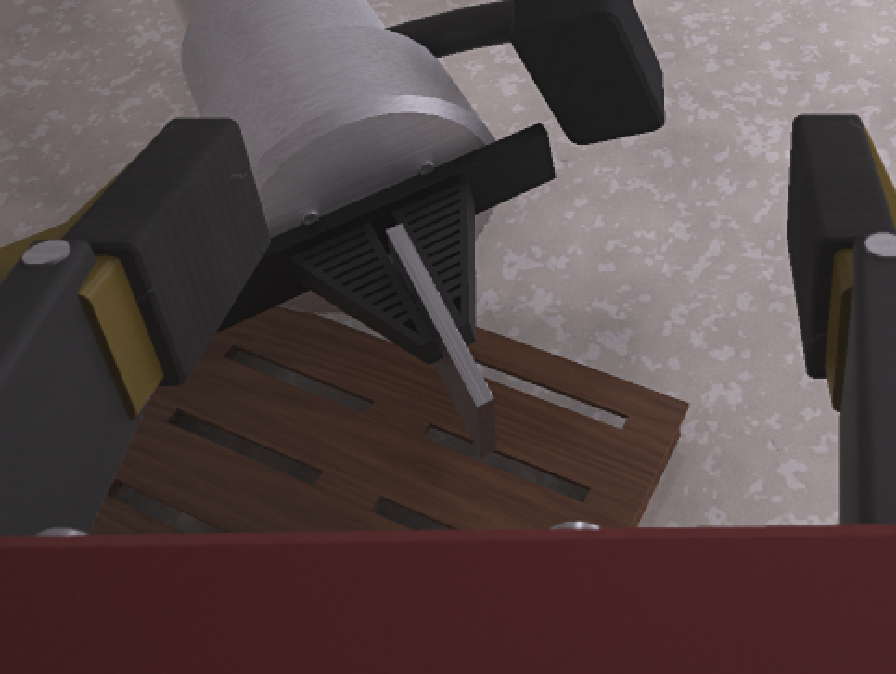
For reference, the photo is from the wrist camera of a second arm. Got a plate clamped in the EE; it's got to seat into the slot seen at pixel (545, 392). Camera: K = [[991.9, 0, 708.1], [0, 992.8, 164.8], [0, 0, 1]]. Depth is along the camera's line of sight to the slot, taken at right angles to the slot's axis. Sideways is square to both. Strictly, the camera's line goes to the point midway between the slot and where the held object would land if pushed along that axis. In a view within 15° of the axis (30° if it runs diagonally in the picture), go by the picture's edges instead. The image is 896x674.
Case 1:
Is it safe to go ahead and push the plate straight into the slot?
No. Tilt the plate's top 6° left and 13° to the far side, pivoting on its lower end. Twist it 34° counterclockwise, as seen from its top. Shift the plate 26 mm right. Then push it straight in.
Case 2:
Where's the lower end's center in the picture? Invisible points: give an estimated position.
(446, 370)
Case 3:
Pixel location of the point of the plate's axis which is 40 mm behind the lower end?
(437, 311)
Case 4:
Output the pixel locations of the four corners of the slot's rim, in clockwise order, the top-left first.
(473, 357), (628, 415), (621, 429), (465, 370)
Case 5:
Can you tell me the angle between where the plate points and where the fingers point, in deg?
104°
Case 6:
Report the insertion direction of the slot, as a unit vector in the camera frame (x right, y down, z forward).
[0.02, 0.69, 0.72]
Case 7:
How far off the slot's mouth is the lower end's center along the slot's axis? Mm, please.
28 mm
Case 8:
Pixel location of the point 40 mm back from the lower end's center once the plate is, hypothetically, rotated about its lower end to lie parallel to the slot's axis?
(414, 286)
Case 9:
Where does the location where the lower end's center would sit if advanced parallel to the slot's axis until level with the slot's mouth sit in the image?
(465, 420)
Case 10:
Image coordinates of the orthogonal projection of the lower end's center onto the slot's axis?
(532, 341)
